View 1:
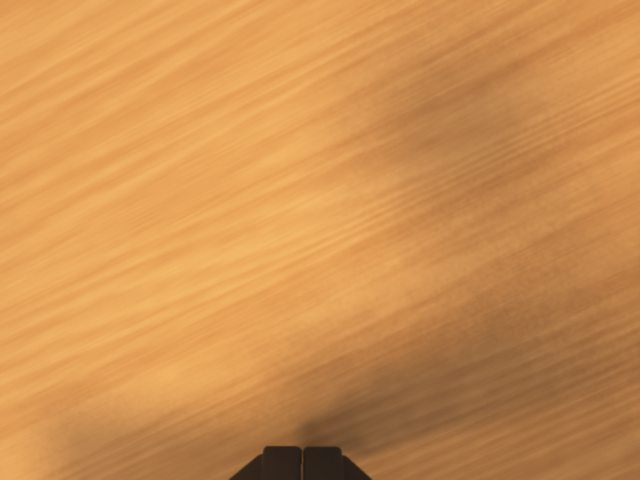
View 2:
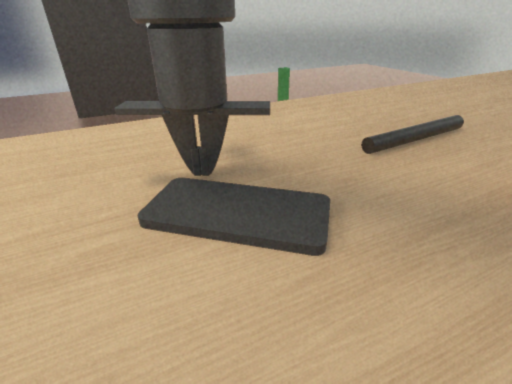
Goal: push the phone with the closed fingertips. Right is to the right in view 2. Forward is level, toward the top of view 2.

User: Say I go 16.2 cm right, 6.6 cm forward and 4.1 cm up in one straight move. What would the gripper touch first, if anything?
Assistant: Nothing
